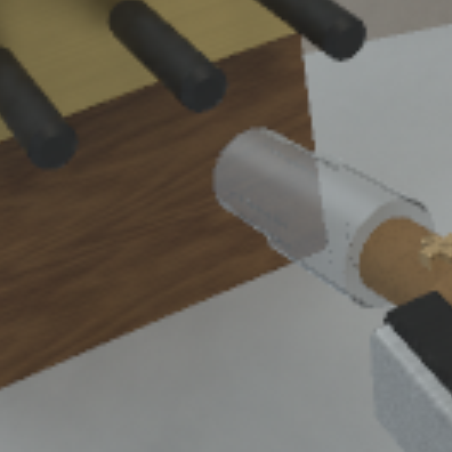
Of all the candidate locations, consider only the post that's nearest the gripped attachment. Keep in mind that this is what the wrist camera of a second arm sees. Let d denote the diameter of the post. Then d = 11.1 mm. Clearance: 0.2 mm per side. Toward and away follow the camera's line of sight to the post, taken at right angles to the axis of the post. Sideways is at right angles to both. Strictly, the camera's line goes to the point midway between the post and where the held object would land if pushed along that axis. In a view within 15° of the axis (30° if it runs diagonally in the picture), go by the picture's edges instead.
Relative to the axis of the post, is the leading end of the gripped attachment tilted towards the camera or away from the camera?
Towards

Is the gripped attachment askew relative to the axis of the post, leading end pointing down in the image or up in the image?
Down

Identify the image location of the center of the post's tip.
[207, 92]

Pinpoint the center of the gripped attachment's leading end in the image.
[250, 170]

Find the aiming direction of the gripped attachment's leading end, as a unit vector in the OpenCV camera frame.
[-0.62, -0.44, 0.65]

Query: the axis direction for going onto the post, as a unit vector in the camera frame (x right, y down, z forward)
[-0.50, -0.55, 0.67]

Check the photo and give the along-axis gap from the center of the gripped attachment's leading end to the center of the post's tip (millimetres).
29.7

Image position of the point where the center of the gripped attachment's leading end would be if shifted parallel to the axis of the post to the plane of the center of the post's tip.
[190, 110]

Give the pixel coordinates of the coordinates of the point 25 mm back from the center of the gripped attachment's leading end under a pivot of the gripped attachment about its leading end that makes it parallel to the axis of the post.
[310, 231]
